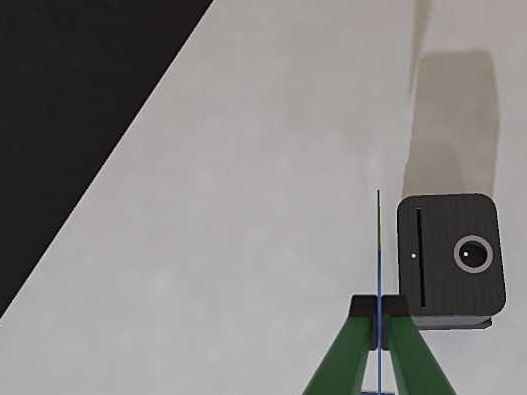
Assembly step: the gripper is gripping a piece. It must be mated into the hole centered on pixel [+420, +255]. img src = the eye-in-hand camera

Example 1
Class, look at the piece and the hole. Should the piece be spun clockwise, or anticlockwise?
anticlockwise
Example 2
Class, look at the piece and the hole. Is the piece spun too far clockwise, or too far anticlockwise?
clockwise
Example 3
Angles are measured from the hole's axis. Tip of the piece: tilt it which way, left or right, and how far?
3° to the right
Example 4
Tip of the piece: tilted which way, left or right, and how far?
3° to the left
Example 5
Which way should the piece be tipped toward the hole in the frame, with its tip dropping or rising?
dropping
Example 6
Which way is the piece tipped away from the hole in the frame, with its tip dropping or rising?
rising
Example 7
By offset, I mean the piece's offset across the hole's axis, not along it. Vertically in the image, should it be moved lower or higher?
Lower
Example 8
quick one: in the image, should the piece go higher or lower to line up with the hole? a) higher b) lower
b
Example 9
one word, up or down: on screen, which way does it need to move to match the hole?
down
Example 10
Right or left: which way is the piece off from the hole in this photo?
It's off to the left.
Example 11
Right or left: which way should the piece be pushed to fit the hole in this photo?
It should be pushed to the right.
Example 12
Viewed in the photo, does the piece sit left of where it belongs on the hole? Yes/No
Yes
